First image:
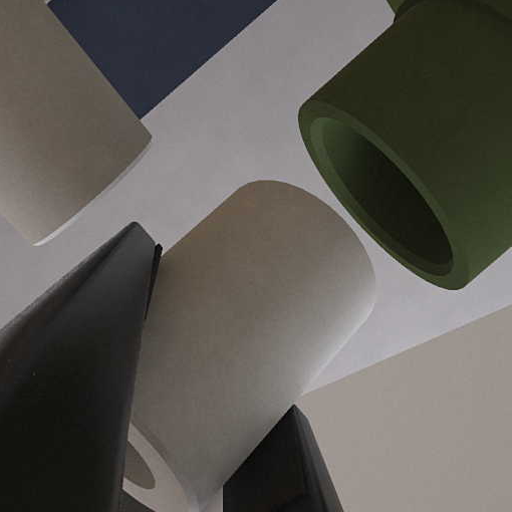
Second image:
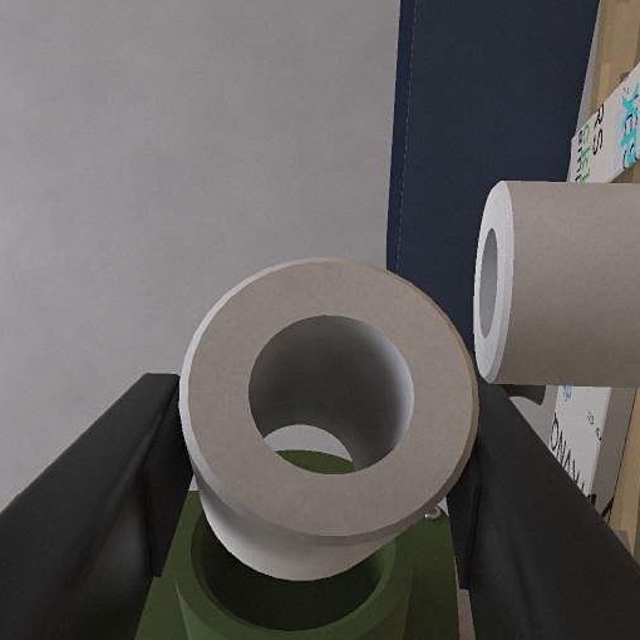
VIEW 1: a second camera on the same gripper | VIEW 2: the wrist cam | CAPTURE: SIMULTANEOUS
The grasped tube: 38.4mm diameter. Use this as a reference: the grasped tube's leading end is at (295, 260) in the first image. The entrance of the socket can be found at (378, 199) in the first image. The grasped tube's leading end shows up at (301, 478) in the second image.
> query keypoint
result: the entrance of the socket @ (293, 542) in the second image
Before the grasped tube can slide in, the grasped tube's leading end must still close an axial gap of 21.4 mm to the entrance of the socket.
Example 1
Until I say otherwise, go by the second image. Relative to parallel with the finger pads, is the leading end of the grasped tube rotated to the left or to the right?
Left
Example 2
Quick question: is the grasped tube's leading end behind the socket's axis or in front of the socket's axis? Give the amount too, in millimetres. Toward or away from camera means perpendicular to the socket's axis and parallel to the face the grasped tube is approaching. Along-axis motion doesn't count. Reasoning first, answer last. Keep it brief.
The second image: leading end at (301, 478), socket at (293, 542)
The first image: leading end at (295, 260), socket at (378, 199)
Let g be the gap along the axis, d the offset away from the second image's camera, and s the offset to the right in the second image
s ≈ 2.0 mm
In the second image it looks 11.9 mm out along the axis: 0.56 g + 0.83 d - 0.01 s = 11.9
In the first image it looks 20.3 mm out along the axis: 0.96 g + 0.28 d - 0.08 s = 20.3
Solving: g = 21.3 mm, d = 0.0 mm
Final answer: 0.0 mm
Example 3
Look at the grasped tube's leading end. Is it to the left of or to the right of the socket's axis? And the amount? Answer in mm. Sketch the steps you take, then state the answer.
Leading end at (301, 478), socket at (293, 542)
Gap along the axis ≈ 21.4 mm
Pushed straight in, it lands at (302, 542)
Its miss has a component of 9.5 px to the right
Scale that way ≈ 4.8 px/mm
Offset = 9.5 / 4.8 = 2.0 mm
Final answer: 2.0 mm right
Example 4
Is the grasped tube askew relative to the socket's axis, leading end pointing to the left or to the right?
Left
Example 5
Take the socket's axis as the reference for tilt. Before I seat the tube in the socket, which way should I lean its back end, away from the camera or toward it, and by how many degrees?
Away from the camera, by 28 degrees.
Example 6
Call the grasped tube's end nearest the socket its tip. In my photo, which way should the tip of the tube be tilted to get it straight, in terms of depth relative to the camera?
Toward the camera
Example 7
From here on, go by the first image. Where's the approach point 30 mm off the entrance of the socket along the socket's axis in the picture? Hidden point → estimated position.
(270, 293)
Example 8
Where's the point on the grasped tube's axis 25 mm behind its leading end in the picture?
(222, 334)
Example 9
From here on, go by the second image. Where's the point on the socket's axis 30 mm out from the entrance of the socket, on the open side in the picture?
(289, 448)
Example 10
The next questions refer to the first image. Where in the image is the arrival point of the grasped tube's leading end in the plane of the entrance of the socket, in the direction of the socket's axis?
(373, 192)
